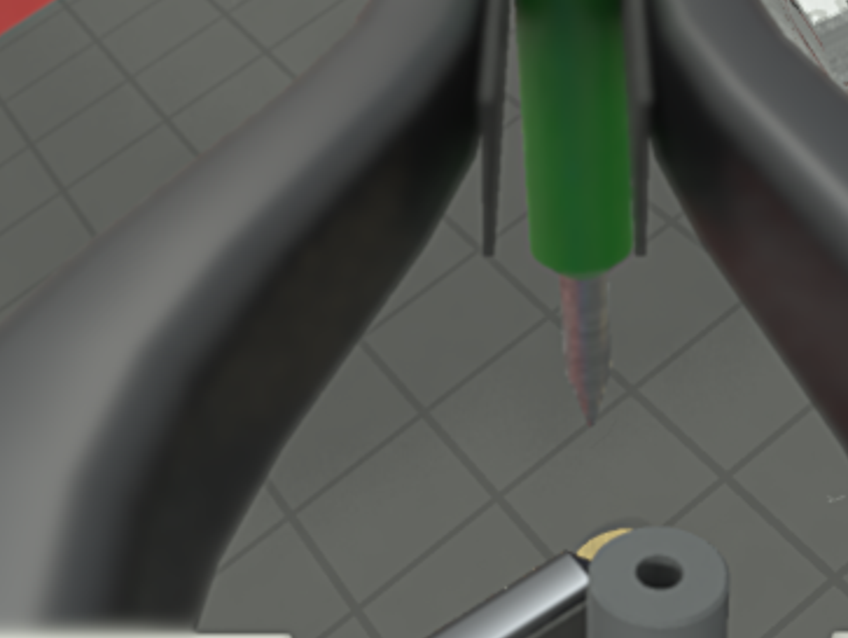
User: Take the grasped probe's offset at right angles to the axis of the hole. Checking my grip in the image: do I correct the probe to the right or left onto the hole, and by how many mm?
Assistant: Right, 6.2 mm

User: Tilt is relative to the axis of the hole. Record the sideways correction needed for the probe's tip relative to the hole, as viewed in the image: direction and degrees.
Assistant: Left, 3°

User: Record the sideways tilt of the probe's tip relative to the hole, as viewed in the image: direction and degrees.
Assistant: Right, 3°

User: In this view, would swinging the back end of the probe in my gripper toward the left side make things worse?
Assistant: Yes
